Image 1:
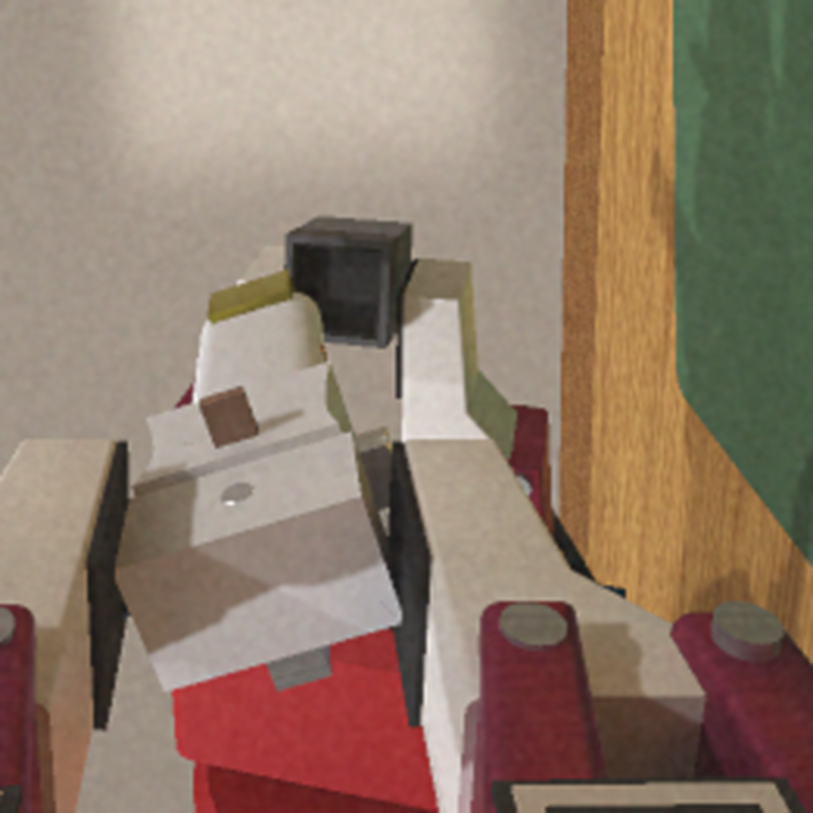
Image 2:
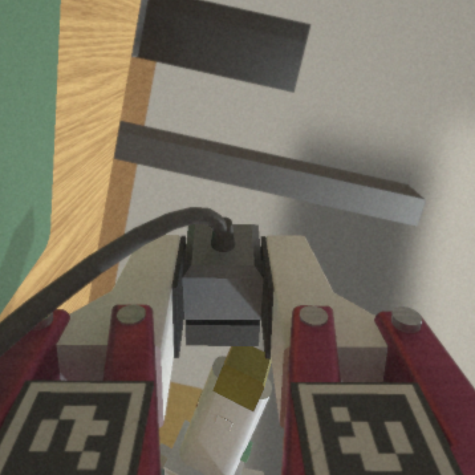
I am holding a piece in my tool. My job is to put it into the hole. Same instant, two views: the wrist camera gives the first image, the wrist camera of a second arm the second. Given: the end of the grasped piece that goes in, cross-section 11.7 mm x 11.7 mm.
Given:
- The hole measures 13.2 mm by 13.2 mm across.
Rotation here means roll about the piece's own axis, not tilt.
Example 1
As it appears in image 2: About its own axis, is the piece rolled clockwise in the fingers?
Yes
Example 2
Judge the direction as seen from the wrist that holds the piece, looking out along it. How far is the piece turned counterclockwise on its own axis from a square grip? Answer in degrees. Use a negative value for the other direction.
+19
